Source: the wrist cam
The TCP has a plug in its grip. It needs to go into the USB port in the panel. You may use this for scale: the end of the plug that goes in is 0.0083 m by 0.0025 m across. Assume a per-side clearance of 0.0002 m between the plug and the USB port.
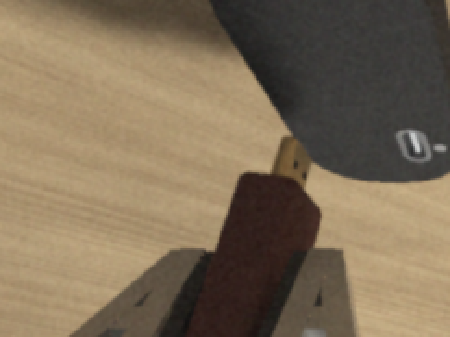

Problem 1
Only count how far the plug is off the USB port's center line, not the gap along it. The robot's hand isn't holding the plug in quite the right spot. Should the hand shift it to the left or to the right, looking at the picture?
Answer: It should shift it to the right.
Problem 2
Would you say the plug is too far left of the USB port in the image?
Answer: Yes
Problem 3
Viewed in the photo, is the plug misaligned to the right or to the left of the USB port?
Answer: Left
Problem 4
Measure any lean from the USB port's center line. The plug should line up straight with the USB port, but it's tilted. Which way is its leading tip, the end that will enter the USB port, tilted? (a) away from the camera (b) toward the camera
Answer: b
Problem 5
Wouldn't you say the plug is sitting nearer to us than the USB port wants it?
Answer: Yes
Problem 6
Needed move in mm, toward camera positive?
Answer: -8 mm
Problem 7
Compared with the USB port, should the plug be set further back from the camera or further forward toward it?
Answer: Further back
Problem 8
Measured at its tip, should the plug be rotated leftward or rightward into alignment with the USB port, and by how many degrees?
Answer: Leftward, 6°
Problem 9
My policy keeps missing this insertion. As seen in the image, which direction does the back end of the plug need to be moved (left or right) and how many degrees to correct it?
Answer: Right, 6 degrees
